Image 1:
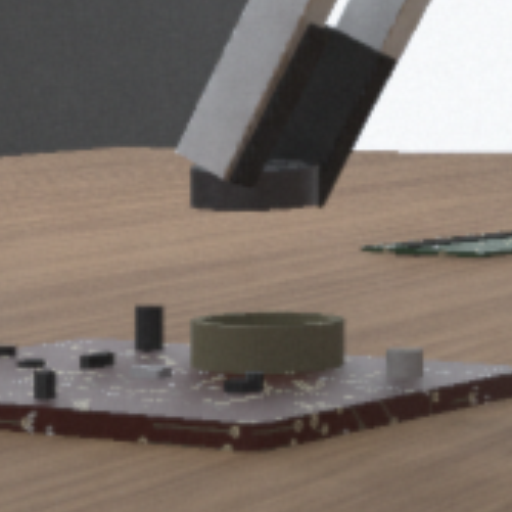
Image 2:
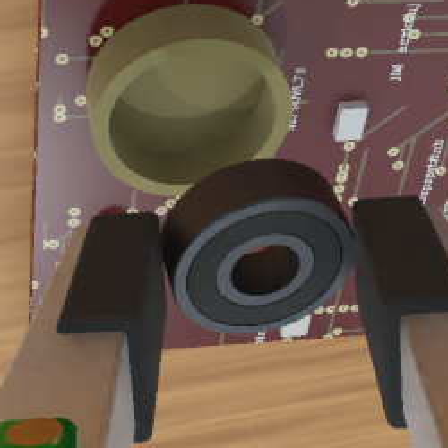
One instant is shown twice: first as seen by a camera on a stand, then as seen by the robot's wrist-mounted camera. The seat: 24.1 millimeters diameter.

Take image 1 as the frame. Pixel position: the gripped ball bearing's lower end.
[254, 204]

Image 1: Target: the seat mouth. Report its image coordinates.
[267, 319]

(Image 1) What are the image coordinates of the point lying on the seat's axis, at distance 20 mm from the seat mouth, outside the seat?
[267, 211]

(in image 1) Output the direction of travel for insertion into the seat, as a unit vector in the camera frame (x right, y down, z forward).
[0.00, 1.00, -0.05]

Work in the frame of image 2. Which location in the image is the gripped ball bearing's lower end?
[250, 229]

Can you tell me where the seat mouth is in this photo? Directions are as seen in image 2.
[193, 121]

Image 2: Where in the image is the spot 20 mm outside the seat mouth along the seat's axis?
[220, 220]

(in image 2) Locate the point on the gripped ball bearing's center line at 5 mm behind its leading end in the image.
[260, 256]

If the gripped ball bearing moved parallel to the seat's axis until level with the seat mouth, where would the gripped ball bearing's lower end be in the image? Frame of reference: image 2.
[218, 123]

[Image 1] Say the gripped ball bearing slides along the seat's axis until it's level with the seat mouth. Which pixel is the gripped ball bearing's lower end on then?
[254, 320]

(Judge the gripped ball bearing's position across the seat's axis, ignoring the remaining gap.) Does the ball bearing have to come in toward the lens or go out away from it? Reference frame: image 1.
out

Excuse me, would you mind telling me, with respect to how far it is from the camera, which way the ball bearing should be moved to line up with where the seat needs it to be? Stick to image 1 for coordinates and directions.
Farther from the camera

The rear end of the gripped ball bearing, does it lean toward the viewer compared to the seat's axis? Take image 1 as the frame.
Yes

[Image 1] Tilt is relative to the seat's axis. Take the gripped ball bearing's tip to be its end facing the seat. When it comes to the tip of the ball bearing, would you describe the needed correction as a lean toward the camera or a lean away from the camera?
Toward
